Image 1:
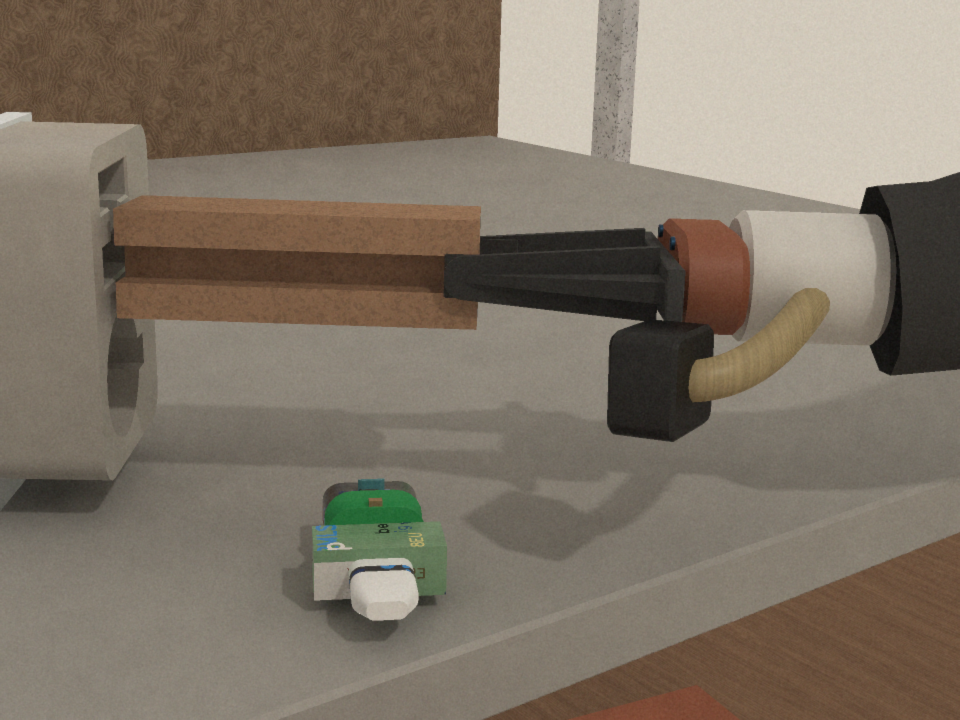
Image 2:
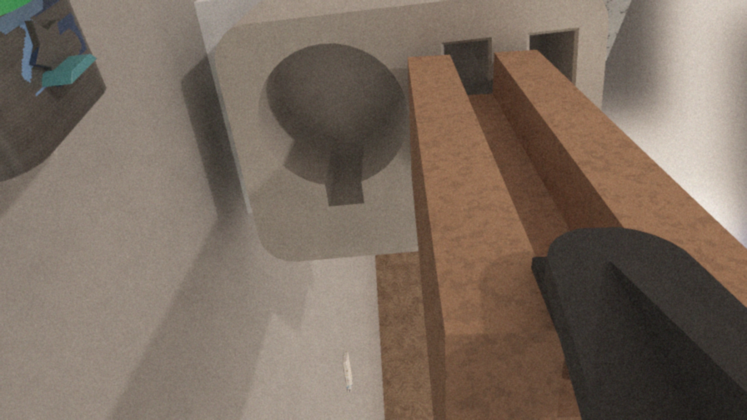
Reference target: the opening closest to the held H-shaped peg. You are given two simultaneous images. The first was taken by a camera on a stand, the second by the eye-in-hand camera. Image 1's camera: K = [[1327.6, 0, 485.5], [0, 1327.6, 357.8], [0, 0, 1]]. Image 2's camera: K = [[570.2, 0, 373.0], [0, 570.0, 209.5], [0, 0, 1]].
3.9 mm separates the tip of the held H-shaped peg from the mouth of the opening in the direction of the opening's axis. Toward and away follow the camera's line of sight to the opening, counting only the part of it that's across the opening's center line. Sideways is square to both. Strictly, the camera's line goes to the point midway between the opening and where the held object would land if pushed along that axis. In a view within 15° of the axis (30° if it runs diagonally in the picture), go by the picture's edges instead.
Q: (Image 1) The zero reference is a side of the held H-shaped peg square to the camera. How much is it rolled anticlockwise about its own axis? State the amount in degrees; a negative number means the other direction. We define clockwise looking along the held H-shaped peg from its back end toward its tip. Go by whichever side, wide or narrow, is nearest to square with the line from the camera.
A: 9.9

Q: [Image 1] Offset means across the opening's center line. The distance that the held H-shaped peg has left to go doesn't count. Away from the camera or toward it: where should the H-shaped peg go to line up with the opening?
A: Toward it

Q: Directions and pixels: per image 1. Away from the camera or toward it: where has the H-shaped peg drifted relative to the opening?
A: Away from it

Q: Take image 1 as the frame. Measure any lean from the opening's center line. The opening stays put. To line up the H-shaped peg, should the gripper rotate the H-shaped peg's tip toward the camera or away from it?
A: Rotate the tip 1.7° toward the camera.

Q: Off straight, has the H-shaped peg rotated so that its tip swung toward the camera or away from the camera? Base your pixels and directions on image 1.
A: Away from the camera

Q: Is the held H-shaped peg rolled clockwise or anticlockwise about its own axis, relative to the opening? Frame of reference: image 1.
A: Clockwise

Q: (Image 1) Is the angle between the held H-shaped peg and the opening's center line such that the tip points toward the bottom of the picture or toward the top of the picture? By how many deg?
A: 0.6° up

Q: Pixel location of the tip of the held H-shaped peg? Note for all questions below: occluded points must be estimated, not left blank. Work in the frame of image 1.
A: (129, 254)

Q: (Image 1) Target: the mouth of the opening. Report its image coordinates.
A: (115, 221)

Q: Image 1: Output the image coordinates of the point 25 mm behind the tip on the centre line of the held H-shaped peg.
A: (197, 257)

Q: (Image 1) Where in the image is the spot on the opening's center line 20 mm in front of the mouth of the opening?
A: (170, 222)

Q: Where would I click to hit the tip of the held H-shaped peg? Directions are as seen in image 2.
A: (470, 115)

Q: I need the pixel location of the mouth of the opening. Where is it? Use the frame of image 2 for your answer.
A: (509, 100)

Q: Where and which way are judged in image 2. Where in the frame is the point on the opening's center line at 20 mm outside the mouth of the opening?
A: (522, 123)

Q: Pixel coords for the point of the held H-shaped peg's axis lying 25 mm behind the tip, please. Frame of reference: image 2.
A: (482, 143)

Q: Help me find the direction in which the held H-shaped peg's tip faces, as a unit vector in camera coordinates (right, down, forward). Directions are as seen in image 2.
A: [0.02, -0.47, 0.88]

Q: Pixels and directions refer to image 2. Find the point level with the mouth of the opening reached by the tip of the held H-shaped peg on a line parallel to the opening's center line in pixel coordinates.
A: (469, 111)

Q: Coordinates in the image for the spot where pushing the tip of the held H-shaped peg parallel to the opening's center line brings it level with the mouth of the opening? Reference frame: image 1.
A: (119, 254)
